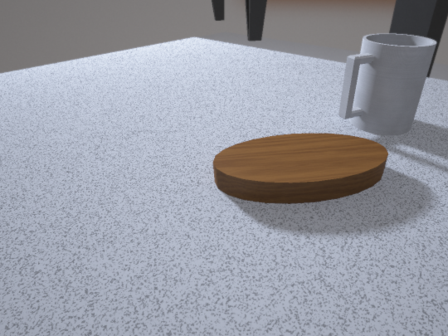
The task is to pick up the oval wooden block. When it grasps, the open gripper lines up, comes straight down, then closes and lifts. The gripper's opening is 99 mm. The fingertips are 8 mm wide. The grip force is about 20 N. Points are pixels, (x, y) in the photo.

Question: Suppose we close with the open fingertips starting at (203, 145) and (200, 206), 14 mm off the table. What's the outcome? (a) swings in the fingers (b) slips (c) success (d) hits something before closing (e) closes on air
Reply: e
